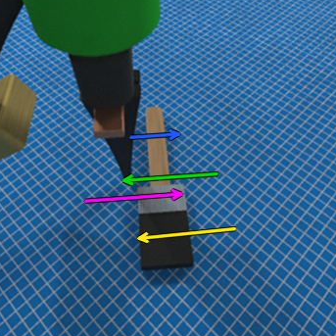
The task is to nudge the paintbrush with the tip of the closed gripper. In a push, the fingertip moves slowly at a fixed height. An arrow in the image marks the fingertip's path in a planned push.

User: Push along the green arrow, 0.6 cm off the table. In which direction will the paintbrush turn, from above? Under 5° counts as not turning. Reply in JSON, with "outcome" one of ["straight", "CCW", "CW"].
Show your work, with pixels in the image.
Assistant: The push goes from [216, 173] to [124, 180].
In the image, it goes mostly left.
The center of mass is at [160, 190].
The push's line passes above the center of mass.
Pushing left, above the center of mass, turns it counterclockwise.
Answer: {"outcome": "CCW"}
